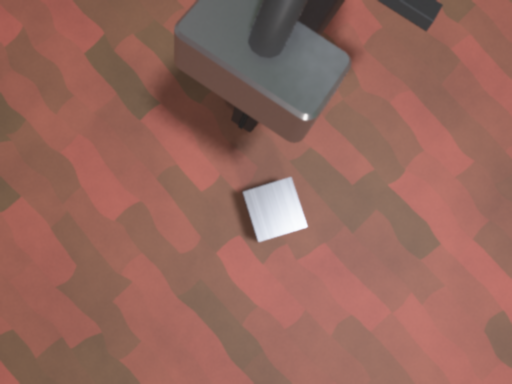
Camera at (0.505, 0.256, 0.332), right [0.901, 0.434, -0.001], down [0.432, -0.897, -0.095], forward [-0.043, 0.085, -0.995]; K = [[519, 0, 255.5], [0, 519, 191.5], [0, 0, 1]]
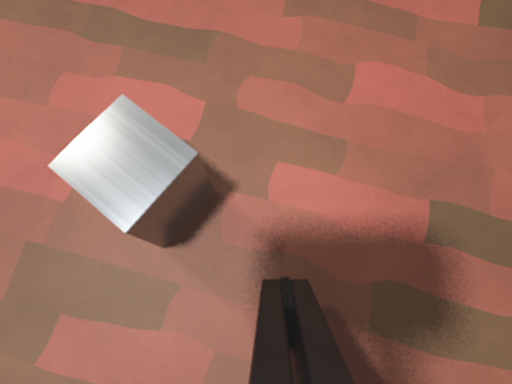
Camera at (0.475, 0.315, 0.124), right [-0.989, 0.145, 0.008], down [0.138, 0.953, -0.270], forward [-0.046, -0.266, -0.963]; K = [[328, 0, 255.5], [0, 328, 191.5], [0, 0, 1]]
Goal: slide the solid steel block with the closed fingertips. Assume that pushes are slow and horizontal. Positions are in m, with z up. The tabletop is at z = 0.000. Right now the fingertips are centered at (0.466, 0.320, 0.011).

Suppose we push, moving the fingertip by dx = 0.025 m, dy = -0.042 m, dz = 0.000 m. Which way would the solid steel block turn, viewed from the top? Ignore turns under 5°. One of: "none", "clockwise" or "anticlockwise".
anticlockwise

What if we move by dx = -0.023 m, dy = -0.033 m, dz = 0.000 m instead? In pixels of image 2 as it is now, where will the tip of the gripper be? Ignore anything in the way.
(330, 192)

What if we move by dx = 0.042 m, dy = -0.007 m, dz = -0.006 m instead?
(160, 291)
